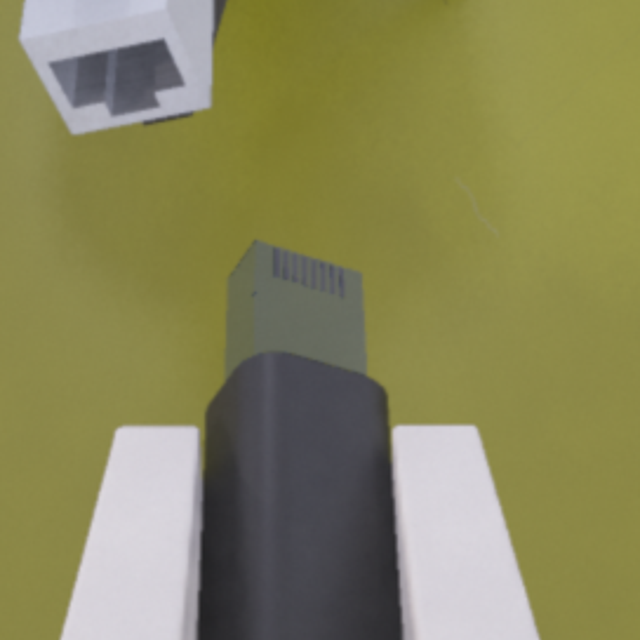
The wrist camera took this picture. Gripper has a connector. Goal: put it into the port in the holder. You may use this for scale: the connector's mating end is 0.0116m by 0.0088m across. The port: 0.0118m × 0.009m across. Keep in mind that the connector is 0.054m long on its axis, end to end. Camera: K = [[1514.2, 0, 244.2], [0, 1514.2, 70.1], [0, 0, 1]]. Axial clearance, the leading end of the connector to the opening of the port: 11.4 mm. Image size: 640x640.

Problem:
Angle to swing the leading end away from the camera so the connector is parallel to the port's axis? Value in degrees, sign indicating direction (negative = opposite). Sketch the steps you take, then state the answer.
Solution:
If it were straight, the connector would be seen about 53° from end-on
It's seen about 50° from end-on
Its rear end leans 53 - 50 = 3° nearer to the camera, so its leading end points further from the camera
Answer: -3

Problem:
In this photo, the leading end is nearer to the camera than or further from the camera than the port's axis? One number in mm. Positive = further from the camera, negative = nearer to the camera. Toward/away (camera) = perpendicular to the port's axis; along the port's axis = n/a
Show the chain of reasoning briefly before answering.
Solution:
Leading end at (294, 274), port at (117, 74)
Gap along the axis ≈ 11.4 mm
Pushed straight in, it lands at (292, 185)
Its miss has a component of 107.2 px further from the camera
Scale that way ≈ 6.68 px/mm
Offset = 107.2 / 6.68 = 16.0 mm
Answer: 16.0

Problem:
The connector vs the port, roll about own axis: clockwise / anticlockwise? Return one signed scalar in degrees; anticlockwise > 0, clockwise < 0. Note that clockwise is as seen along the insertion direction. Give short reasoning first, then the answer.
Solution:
Across its leading end, its midline runs from (241, 257) to (346, 290)
Matched to the port, that would run from (238, 284) to (351, 264)
So it's rolled about 41° clockwise
Answer: -41
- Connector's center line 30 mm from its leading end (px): (297, 550)
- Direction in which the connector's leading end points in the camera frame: [0.01, -0.68, 0.73]
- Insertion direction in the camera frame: [0.00, -0.71, 0.70]
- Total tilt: 3 degrees
